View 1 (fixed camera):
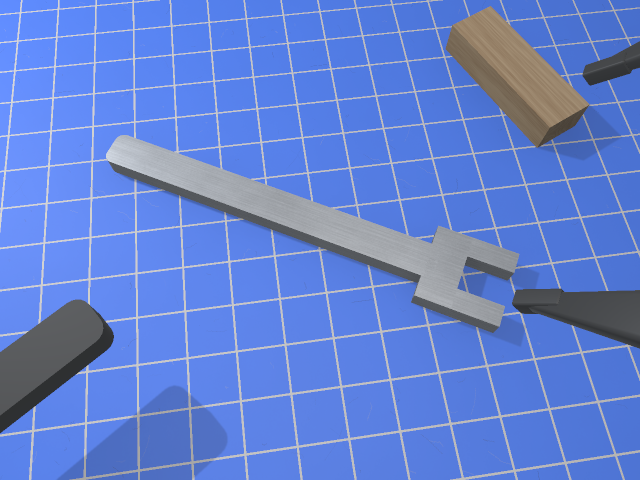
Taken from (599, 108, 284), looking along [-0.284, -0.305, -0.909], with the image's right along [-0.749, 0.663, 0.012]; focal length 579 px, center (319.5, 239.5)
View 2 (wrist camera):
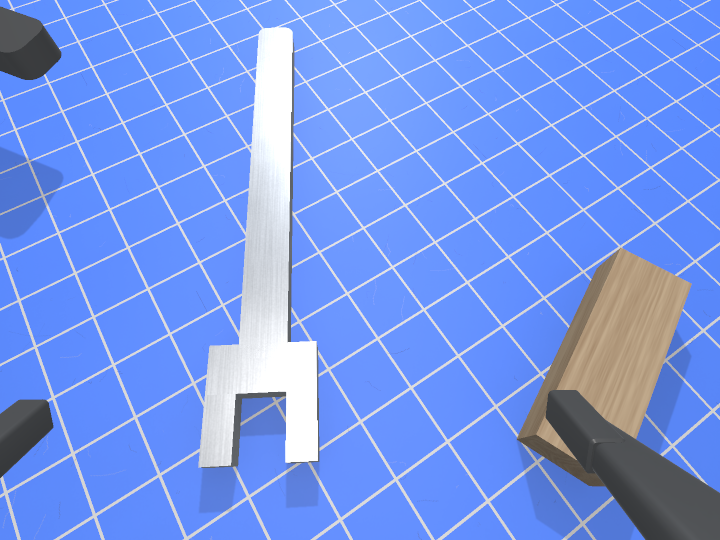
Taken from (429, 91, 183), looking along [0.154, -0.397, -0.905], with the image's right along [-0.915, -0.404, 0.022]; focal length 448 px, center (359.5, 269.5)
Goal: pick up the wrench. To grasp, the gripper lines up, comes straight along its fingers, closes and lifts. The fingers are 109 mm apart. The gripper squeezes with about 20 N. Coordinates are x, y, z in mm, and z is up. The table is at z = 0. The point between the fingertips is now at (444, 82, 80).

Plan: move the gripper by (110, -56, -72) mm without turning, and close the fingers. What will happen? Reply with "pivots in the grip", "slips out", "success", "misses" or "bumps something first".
bumps something first
